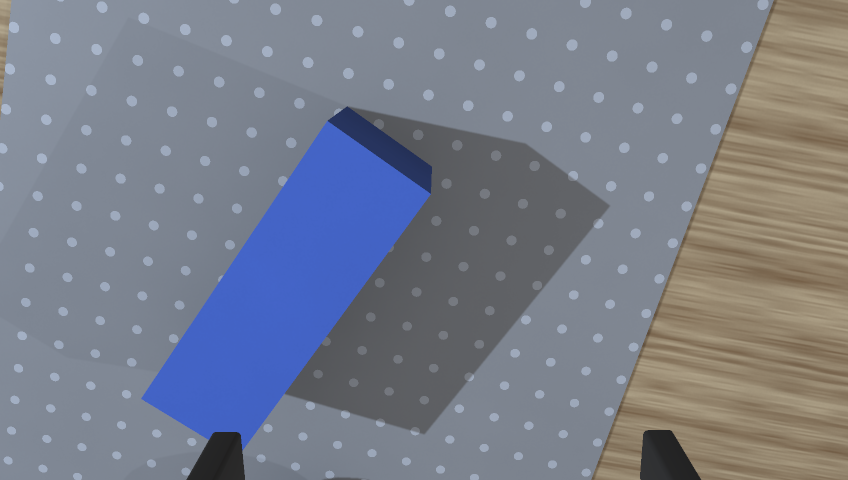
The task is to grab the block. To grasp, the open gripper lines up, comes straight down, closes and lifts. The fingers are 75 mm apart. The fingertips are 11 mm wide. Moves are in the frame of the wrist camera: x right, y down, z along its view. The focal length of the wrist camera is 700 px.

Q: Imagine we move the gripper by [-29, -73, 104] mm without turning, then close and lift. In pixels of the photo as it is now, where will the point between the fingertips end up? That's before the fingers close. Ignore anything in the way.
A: [347, 143]

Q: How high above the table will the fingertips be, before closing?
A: 30 mm

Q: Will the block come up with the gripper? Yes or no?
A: No

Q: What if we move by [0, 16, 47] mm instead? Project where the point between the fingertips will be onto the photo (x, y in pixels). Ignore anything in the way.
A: [436, 463]

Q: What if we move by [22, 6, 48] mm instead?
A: [521, 421]

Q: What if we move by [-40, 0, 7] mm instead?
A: [238, 445]
